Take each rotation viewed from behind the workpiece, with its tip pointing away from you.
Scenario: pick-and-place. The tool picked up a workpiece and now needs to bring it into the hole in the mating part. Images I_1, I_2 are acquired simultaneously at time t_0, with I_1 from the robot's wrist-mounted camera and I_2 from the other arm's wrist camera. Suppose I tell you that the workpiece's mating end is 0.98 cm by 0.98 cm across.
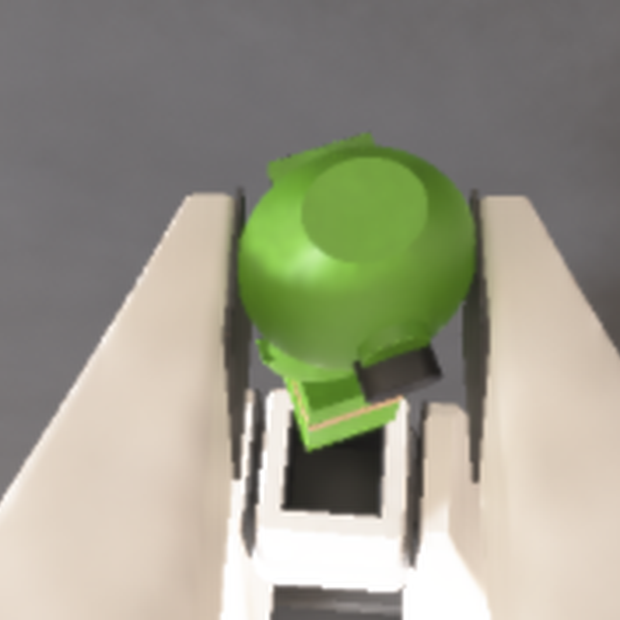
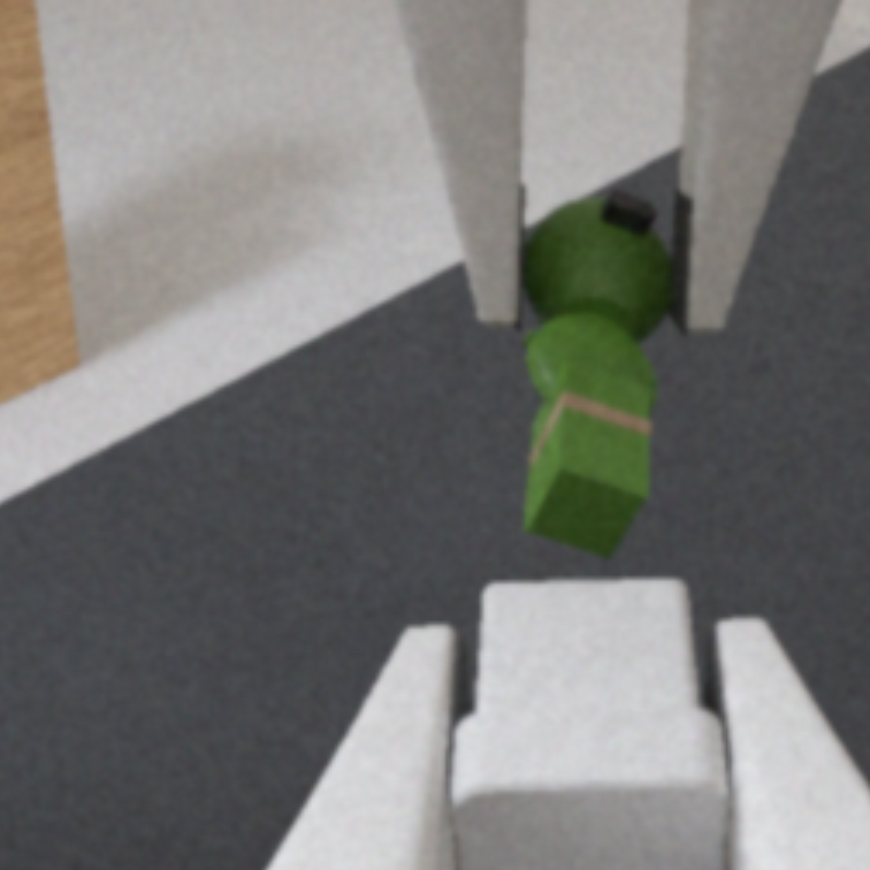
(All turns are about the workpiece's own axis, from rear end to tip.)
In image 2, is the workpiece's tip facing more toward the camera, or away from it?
Toward
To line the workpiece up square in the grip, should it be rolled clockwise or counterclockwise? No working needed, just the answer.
Clockwise
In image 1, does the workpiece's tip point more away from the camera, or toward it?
Away
